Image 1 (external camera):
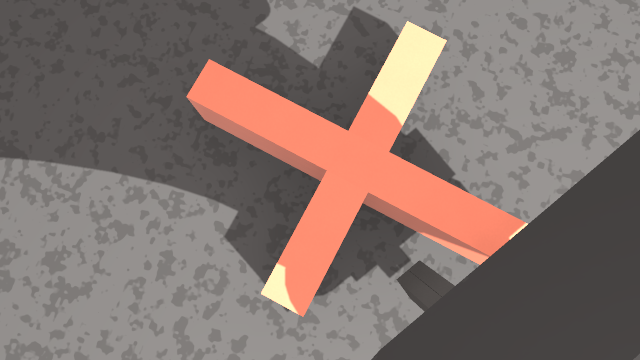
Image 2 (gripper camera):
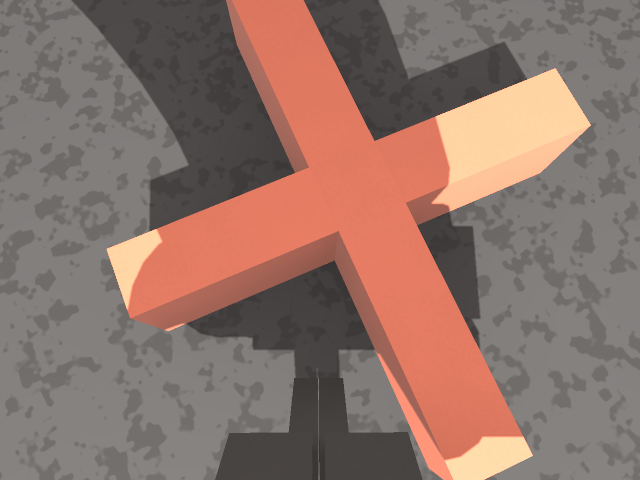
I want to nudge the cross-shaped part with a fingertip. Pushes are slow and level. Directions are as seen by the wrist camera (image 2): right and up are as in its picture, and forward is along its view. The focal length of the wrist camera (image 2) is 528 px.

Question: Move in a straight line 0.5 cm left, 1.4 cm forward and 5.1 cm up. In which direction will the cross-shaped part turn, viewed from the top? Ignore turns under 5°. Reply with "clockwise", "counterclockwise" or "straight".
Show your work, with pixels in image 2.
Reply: The push goes from (318, 396) to (300, 197).
In image 2, it goes mostly up.
The center of mass is at (352, 205).
The push's line passes left of the center of mass.
Pushing up, left of the center of mass, turns it clockwise.
Answer: clockwise
